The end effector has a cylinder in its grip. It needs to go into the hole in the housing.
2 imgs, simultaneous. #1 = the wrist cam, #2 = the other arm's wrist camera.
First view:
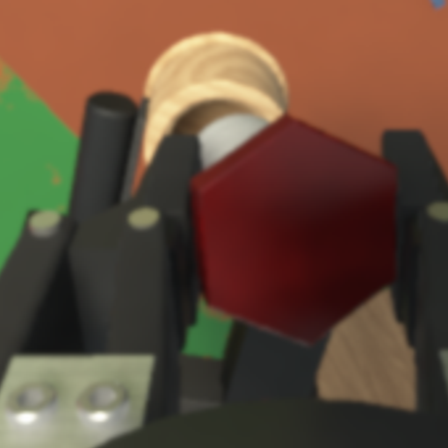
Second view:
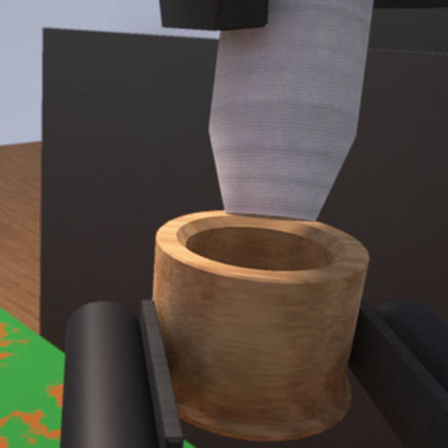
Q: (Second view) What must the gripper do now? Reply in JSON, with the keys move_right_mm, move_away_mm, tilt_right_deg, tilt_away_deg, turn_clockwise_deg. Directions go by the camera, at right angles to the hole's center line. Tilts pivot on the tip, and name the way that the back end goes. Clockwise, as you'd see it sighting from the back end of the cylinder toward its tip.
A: {"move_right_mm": -1.3, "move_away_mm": -1.6, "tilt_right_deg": 0, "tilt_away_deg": -19, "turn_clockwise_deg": 0}
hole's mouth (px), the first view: [219, 150]
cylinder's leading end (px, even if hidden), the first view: [228, 154]
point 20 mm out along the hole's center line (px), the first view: [221, 196]
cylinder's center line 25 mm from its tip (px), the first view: [252, 181]
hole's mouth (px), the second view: [258, 239]
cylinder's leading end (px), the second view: [269, 217]
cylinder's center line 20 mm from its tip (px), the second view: [284, 97]
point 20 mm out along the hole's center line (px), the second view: [273, 119]
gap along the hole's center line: 3.6 mm
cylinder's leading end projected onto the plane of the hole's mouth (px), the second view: [266, 237]
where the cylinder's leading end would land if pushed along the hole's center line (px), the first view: [227, 147]
